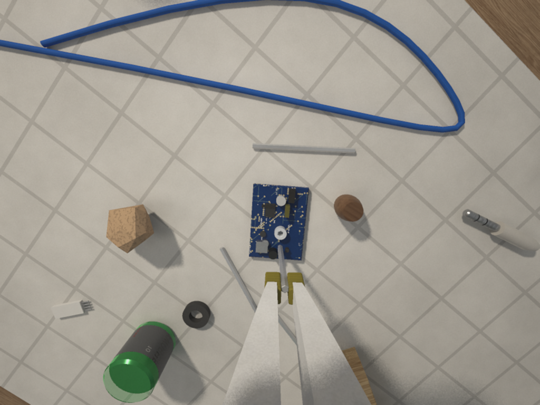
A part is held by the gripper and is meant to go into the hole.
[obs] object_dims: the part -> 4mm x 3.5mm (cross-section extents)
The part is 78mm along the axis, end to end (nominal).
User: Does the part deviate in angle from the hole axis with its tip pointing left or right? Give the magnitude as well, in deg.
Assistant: 0.8° left
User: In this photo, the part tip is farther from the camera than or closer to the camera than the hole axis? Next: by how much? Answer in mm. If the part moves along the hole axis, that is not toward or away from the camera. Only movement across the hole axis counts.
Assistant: 10.2 mm farther
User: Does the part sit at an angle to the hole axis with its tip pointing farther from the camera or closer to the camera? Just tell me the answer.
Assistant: farther
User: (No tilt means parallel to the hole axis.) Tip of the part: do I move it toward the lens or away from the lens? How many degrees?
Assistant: Toward the lens, 6.7°
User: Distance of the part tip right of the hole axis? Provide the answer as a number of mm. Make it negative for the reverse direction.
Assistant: -1.2
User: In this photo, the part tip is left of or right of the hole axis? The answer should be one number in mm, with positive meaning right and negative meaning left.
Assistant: -1.2
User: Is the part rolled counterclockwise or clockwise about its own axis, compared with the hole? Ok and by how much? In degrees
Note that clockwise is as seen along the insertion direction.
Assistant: Can't tell exactly from this view: probably between 39.0° clockwise and 9.0° counterclockwise. A closer look or another angle would help.
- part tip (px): (280, 247)
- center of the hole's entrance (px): (280, 233)
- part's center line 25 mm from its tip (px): (281, 256)
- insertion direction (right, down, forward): [0.01, -0.20, 0.98]
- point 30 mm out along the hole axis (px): (281, 248)
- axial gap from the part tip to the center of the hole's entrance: 1.5 mm
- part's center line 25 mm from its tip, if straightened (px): (280, 260)
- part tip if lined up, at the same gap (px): (280, 234)
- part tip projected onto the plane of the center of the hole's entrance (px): (279, 246)
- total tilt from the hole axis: 6.8°
